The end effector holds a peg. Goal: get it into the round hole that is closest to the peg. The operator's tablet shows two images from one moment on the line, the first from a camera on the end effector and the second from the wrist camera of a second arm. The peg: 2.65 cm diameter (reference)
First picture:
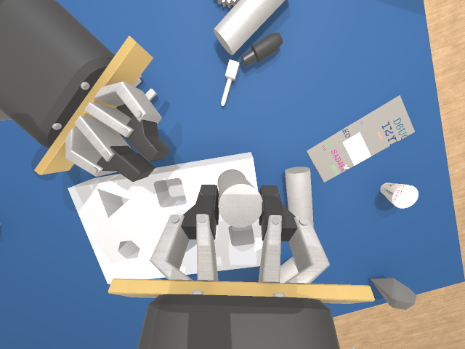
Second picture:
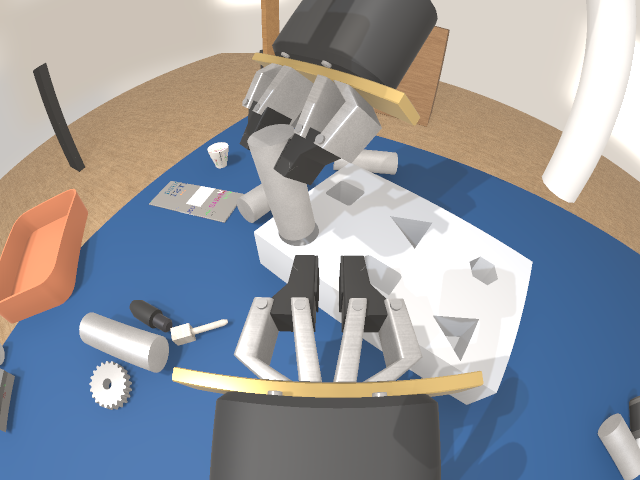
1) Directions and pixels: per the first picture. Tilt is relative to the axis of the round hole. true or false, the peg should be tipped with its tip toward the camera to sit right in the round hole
true
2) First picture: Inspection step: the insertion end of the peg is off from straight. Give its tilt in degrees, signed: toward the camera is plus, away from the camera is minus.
-8°
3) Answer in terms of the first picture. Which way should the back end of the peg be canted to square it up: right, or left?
It should be canted left.
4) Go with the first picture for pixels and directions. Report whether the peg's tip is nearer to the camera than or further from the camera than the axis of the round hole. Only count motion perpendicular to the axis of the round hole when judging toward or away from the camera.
nearer
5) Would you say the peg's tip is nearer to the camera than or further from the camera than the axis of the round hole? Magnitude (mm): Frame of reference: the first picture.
nearer, 2 mm
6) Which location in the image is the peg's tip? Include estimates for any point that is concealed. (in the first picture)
(232, 183)
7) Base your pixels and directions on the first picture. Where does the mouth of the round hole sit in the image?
(232, 183)
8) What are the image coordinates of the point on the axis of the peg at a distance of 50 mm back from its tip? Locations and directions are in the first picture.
(237, 196)
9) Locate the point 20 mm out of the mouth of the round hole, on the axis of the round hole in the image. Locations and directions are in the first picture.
(231, 190)
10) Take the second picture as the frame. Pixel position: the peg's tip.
(296, 226)
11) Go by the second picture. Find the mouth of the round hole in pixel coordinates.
(298, 230)
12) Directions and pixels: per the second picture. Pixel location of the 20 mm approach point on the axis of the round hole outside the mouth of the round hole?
(297, 210)
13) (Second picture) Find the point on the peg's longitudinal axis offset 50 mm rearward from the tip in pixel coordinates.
(280, 168)
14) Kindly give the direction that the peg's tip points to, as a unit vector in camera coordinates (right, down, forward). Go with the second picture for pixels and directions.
[0.14, 0.65, 0.74]
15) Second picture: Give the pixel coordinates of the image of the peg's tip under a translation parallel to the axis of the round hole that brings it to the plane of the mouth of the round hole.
(296, 231)
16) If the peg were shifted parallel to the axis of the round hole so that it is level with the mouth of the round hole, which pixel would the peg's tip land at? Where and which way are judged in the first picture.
(232, 182)
